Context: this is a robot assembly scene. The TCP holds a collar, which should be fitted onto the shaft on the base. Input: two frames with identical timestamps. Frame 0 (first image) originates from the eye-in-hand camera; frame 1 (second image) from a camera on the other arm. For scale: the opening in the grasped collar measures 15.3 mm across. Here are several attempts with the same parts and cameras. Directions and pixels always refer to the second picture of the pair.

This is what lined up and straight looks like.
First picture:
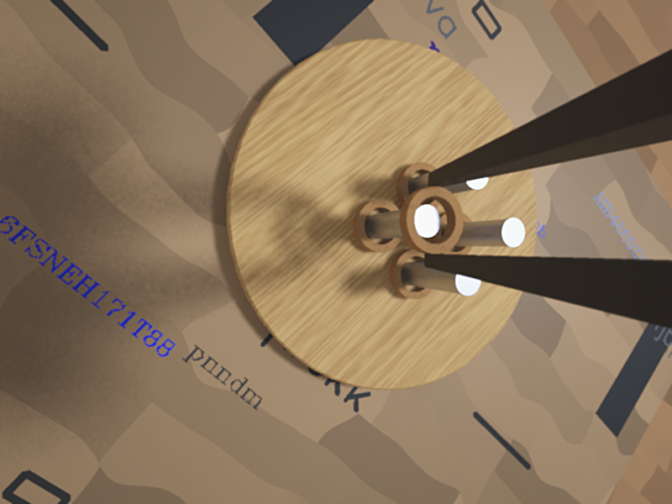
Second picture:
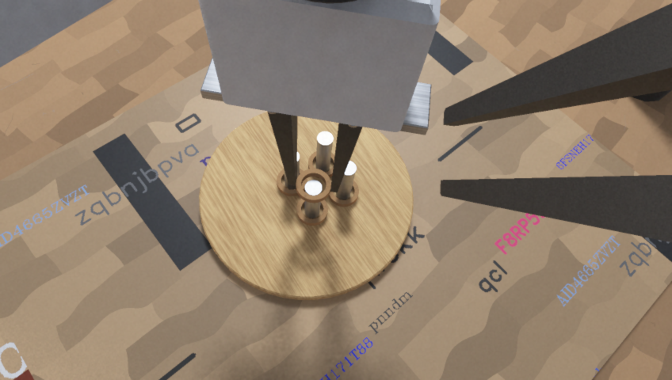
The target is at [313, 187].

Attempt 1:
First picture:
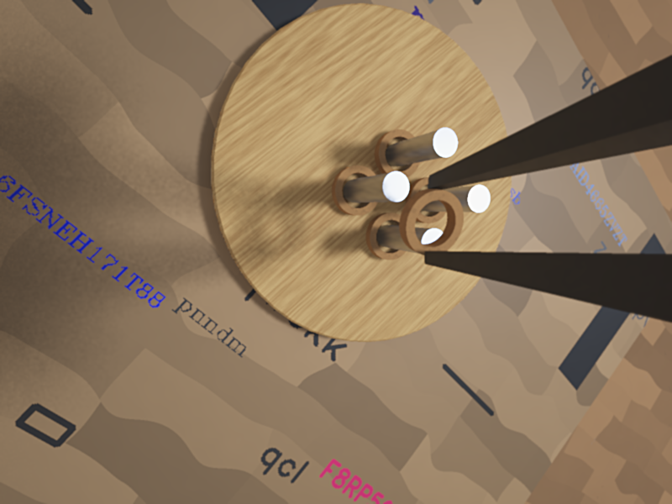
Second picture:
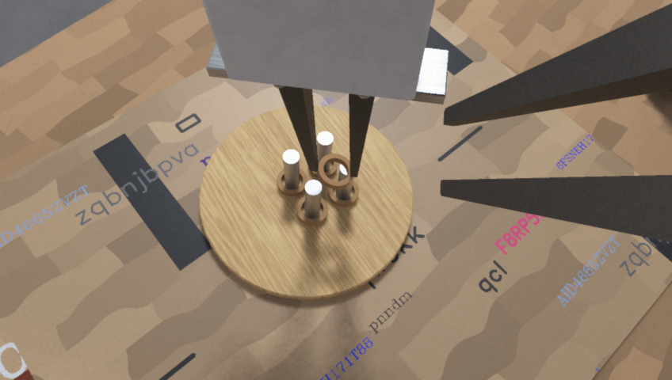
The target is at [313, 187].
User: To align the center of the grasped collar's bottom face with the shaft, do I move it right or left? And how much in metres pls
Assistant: 0.012 m left
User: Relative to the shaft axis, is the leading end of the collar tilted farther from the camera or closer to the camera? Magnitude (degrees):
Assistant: 0.1 degrees farther
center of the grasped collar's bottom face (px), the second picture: [334, 173]
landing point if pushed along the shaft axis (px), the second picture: [333, 183]
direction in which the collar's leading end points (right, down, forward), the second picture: [-0.24, 0.42, 0.88]
